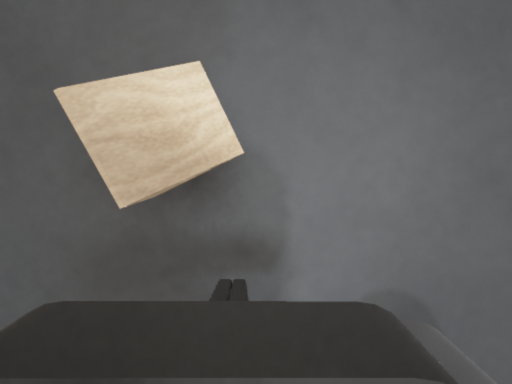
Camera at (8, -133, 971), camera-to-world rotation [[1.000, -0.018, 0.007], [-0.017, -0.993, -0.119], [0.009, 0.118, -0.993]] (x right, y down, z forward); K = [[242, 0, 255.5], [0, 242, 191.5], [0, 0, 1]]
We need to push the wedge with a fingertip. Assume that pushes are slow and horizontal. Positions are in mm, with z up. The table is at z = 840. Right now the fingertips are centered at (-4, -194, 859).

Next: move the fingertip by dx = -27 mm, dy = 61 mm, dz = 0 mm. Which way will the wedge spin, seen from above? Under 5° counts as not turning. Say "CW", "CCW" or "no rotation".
no rotation

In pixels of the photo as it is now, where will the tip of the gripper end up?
(168, 166)

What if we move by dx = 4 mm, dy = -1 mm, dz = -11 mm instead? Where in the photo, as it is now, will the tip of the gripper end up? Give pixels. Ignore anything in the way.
(240, 280)

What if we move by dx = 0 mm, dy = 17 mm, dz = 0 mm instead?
(231, 257)

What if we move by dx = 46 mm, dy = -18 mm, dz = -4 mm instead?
(323, 318)

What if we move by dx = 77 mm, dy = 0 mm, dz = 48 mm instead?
(480, 371)

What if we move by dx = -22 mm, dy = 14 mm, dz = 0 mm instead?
(184, 264)
